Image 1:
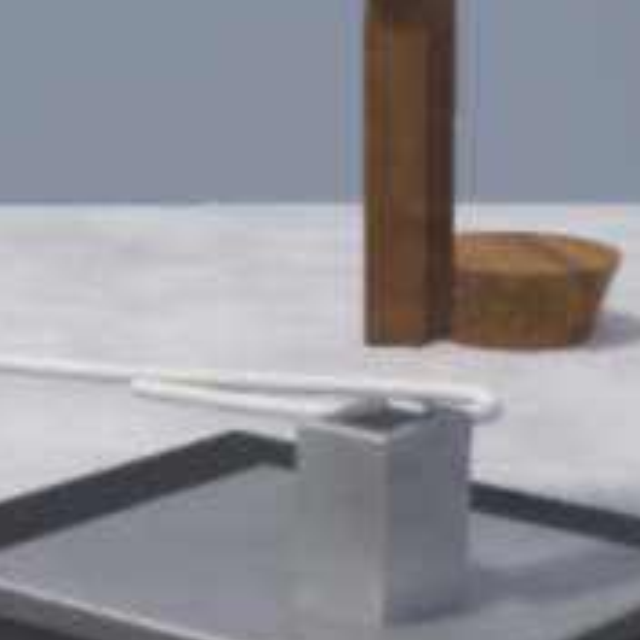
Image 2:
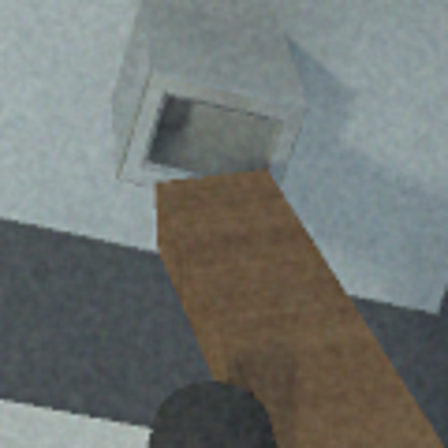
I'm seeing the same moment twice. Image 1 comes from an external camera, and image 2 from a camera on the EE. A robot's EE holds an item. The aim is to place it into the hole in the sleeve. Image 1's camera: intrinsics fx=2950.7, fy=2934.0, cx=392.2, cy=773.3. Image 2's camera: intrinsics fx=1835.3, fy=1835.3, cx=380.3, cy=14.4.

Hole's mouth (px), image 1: [385, 415]
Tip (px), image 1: [408, 343]
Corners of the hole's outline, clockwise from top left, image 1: [328, 419], [389, 400], [442, 410], [381, 430]
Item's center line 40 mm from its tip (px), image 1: [410, 63]
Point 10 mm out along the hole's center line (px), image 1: [387, 349]
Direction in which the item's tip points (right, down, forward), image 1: [-0.01, 0.97, 0.24]
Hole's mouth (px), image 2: [212, 144]
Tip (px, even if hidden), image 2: [211, 206]
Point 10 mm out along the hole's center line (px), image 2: [218, 175]
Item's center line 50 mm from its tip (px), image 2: [305, 384]
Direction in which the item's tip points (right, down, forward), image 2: [-0.28, -0.27, 0.92]
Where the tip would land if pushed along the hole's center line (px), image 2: [205, 169]
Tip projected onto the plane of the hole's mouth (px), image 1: [406, 419]
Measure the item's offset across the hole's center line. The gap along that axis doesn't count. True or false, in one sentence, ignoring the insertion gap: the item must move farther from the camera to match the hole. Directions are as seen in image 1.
True, it must move farther from the camera.
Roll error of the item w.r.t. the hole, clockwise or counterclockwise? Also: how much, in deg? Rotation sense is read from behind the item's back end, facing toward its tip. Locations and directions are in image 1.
Counterclockwise, 18.1°
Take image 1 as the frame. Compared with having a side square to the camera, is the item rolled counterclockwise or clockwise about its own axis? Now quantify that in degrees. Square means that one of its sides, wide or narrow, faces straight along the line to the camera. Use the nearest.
Clockwise, 17.4°
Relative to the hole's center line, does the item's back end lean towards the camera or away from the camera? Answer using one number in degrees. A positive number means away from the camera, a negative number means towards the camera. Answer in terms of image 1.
7.7
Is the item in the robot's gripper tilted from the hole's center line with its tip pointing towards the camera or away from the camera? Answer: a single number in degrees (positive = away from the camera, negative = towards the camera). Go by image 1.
-7.7
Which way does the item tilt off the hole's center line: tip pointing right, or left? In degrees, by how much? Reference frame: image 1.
Right, 1.1°
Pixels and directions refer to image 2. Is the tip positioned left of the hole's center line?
Yes
